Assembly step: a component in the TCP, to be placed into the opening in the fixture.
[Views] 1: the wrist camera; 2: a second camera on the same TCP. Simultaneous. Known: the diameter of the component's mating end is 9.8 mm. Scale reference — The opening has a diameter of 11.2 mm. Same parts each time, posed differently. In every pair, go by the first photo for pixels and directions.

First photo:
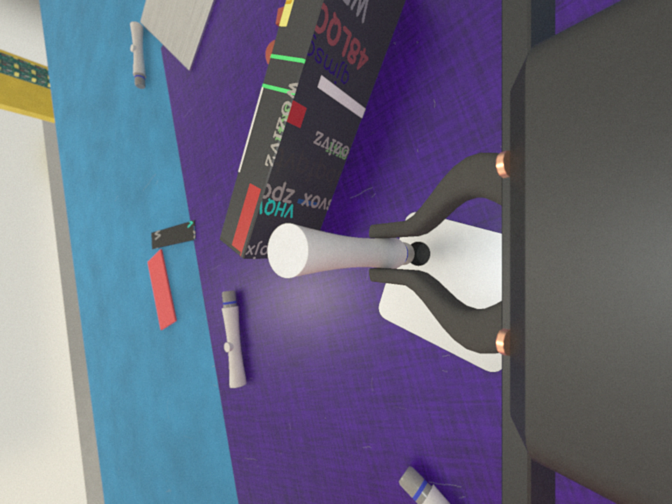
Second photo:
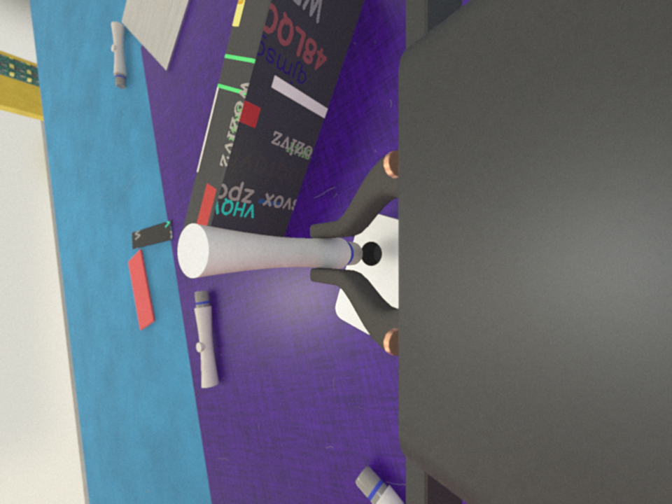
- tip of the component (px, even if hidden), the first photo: [403, 253]
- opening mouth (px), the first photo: [418, 253]
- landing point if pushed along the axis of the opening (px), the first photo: [414, 253]

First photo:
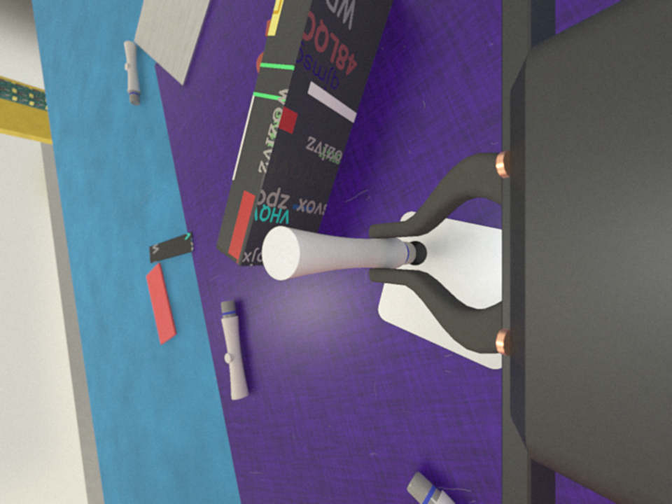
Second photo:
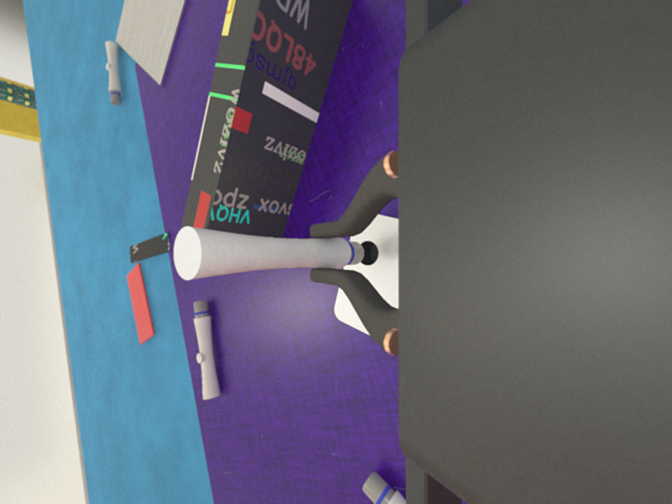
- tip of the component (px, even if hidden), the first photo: [405, 253]
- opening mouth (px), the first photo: [414, 253]
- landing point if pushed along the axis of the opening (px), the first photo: [414, 253]

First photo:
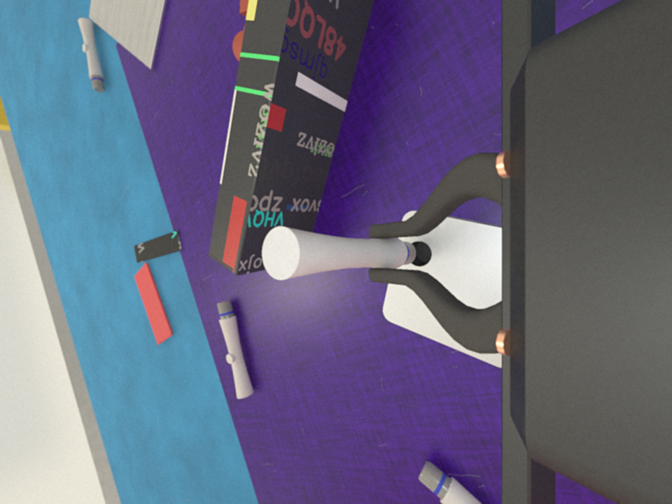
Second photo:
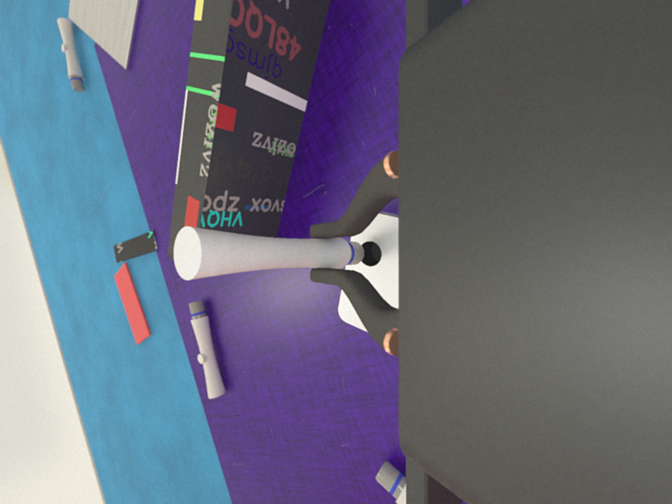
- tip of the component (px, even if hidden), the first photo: [405, 253]
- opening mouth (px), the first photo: [418, 253]
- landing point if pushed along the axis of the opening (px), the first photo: [411, 251]
